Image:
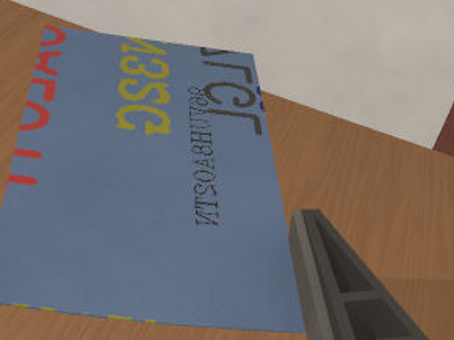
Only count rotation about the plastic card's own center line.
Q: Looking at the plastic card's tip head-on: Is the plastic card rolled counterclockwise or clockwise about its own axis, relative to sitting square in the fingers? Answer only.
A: Counterclockwise
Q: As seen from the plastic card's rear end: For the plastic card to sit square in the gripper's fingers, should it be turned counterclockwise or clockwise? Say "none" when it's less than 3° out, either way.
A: Counterclockwise
